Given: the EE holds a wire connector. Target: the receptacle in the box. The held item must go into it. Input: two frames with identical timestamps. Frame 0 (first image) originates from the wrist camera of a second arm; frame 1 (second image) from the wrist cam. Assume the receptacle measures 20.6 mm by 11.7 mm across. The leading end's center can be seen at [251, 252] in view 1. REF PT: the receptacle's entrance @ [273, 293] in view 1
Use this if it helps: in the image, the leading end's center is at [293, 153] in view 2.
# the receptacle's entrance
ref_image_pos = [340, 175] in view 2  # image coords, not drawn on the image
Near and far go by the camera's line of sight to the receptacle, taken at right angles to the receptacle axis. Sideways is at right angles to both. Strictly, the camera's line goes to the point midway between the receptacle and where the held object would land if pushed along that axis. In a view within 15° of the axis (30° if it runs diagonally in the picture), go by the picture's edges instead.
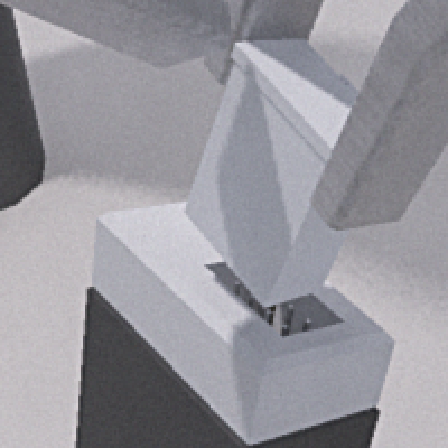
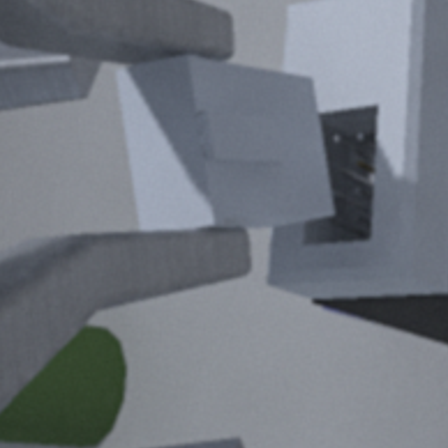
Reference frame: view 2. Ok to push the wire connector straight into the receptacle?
Not yet. Tilt the wire connector's tail end 13 degrees toward the top of the picture and 8 degrees further from the camera, pivoting on its leading end. Twist it 6 degrees clockwise, as seen from its tail end. Move the wire connector 4 mm nearer to the camera. Then guide it straight in.

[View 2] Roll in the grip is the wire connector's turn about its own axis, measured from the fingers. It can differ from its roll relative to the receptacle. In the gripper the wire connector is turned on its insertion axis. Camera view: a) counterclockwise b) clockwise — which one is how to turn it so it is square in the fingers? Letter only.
b

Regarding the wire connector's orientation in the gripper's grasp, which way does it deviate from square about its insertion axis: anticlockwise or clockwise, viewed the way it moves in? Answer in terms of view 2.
Anticlockwise

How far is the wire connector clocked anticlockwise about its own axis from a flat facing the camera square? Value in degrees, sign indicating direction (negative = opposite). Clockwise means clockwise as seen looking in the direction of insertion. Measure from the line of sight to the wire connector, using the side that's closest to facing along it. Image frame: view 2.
14

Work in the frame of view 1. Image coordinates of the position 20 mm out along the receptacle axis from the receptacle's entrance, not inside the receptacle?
[297, 170]

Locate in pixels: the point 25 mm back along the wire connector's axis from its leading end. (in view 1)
[309, 113]

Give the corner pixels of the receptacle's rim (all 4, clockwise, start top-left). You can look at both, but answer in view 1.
[203, 264], [266, 253], [345, 322], [282, 337]

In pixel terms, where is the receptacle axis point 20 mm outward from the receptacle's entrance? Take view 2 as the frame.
[260, 134]

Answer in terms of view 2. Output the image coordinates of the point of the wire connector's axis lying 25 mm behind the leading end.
[181, 146]

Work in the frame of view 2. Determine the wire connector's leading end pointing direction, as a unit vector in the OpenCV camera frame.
[0.48, -0.05, 0.88]

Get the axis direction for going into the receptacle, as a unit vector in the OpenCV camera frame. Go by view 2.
[0.49, 0.20, 0.85]

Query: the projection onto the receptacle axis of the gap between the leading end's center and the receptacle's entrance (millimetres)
7 mm

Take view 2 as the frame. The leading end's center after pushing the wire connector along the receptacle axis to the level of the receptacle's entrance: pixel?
[318, 166]

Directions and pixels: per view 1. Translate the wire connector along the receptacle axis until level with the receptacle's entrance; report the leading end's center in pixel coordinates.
[245, 291]
